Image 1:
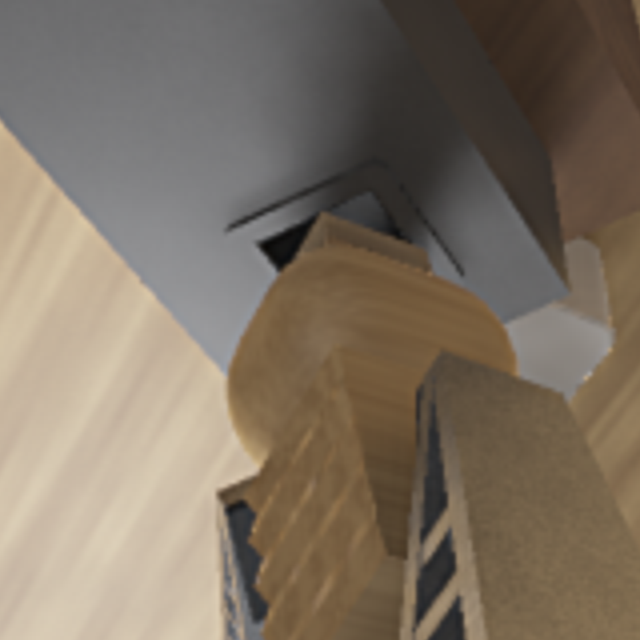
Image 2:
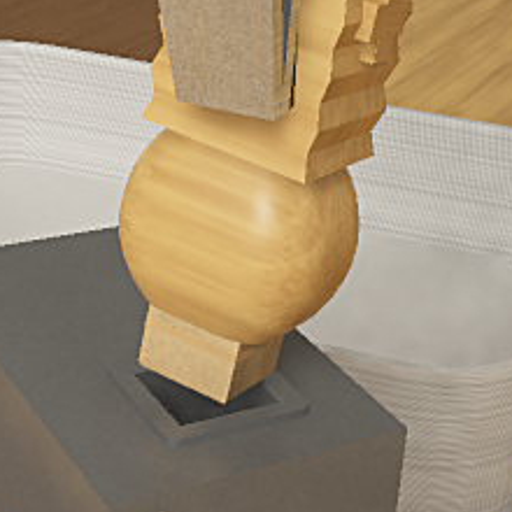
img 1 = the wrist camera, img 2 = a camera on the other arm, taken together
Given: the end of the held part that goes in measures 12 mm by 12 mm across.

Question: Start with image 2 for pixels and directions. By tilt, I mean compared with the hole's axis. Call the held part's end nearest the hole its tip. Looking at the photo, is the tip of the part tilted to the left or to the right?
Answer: To the left.

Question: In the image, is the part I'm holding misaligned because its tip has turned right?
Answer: No

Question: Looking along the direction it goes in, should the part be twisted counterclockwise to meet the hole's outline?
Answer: No.

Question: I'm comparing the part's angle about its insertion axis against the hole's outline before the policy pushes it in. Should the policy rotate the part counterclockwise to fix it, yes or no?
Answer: No.

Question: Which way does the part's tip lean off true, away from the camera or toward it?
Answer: Toward

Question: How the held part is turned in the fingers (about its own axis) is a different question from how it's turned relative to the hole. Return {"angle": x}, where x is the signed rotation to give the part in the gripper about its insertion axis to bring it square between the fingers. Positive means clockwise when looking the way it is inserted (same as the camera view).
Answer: {"angle": -4}

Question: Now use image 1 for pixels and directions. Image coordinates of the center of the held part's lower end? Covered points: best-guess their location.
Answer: [347, 273]

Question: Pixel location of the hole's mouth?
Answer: [348, 262]

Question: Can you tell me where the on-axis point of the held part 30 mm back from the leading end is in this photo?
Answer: [394, 459]

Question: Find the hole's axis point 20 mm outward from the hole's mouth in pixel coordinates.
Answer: [342, 390]

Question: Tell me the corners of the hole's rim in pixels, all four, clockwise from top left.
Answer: [260, 244], [370, 193], [432, 280], [327, 327]

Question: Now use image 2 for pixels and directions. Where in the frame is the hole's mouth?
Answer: [206, 384]

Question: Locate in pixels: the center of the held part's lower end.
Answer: [207, 369]

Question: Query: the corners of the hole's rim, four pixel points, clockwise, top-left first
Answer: [134, 370], [229, 349], [280, 399], [182, 423]

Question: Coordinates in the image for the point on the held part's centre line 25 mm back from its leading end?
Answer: [252, 171]

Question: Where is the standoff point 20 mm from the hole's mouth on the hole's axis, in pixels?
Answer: [212, 231]

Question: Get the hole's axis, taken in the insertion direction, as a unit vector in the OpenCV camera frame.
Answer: [-0.08, 0.83, 0.55]

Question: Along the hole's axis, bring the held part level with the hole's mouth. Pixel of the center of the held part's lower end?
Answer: [206, 384]

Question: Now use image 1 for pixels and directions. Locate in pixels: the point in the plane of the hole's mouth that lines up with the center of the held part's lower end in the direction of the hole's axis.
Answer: [347, 261]
